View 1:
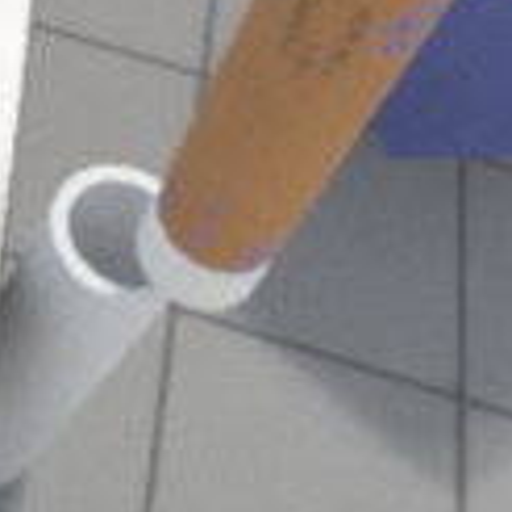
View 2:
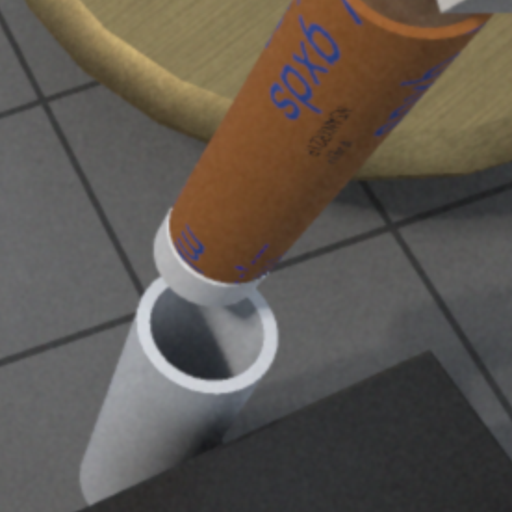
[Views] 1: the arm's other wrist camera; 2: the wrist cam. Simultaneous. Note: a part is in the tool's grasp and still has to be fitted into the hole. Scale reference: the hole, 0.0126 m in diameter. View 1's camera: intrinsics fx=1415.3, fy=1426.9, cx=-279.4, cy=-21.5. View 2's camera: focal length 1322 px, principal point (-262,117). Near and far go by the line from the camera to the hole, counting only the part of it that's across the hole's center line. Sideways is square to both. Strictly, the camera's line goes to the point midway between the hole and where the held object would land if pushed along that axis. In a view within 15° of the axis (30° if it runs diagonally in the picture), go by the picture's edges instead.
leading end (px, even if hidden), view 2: (206,257)
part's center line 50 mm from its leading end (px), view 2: (352,54)
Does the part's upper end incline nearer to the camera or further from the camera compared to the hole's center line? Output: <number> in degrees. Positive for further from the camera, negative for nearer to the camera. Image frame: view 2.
-3.2
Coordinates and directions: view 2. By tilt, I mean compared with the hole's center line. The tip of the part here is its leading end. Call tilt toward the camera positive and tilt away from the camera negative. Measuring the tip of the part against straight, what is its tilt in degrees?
-3.2°
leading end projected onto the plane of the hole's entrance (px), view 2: (200,271)
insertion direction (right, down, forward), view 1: [-0.08, 0.57, 0.82]
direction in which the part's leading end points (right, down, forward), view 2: [0.08, 0.42, 0.90]
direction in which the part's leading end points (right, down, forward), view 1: [0.02, 0.59, 0.81]
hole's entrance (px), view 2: (206,327)
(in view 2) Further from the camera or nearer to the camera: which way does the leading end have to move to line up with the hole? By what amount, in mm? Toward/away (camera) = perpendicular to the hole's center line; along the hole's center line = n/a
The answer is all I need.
nearer, 6 mm
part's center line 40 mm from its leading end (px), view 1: (323,37)
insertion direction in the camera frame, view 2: [0.12, 0.50, 0.86]
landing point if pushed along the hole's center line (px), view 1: (182,272)
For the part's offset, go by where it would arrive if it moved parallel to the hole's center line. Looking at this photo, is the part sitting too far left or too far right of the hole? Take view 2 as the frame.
It's sitting too far left.
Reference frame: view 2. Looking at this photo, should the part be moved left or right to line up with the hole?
It should be moved right.
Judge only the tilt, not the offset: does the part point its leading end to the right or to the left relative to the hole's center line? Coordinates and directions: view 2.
left
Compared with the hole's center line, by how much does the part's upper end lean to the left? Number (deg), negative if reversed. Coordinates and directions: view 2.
-4.4
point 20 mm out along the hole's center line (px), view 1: (190,141)
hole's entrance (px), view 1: (124,232)
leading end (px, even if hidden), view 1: (195,257)
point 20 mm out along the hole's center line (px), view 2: (242,256)
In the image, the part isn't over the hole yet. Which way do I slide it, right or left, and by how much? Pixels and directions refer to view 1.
Left, 7 mm
